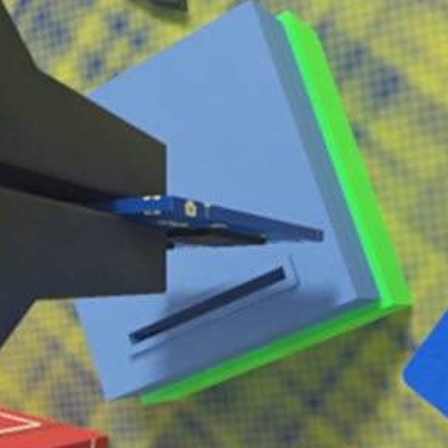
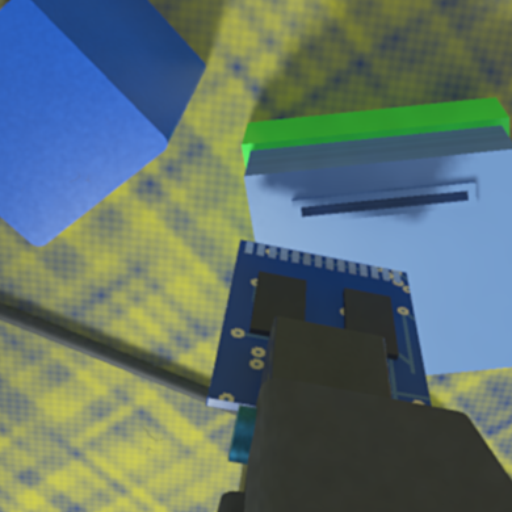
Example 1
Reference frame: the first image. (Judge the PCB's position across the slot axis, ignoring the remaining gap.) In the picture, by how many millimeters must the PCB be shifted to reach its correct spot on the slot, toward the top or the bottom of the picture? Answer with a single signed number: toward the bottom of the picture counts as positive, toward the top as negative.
+10.3 mm
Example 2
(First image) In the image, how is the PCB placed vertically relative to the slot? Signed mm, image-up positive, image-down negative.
+10.3 mm
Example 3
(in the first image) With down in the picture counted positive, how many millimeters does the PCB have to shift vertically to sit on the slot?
10.3 mm
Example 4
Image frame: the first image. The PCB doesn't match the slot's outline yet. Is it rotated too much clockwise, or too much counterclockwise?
It's rotated too much clockwise.
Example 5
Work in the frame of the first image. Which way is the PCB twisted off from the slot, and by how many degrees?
Clockwise, 20°
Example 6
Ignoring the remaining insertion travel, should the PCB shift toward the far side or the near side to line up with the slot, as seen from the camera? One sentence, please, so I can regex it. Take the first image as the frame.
It should shift toward the far side.
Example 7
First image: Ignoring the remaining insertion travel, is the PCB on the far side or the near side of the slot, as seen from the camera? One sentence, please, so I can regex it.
It is on the near side.
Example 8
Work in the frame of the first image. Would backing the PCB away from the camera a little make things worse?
No
